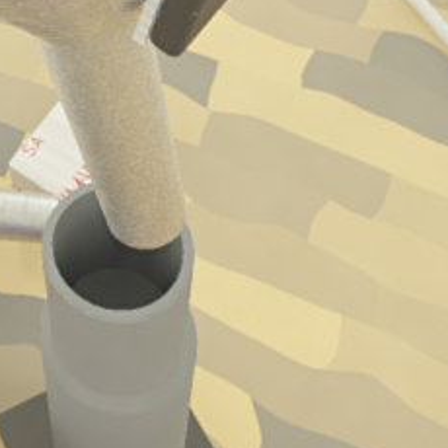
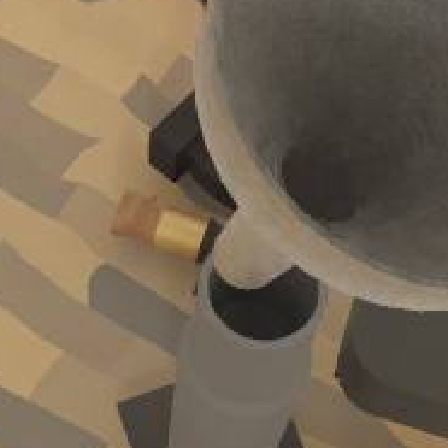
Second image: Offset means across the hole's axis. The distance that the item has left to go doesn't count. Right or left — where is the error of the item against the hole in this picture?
Left
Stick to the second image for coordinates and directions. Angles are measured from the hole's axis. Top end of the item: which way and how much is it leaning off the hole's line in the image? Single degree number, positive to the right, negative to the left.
11°
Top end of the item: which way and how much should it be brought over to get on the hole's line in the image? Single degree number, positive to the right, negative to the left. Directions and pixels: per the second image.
-11°
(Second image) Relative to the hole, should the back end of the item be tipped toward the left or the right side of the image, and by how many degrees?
Toward the left side, 11 degrees
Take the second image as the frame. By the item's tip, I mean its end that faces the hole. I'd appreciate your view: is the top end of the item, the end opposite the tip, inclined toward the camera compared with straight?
Yes
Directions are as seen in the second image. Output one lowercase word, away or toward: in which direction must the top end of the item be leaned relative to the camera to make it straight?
away
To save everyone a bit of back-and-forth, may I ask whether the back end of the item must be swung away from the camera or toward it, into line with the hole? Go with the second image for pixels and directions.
Away
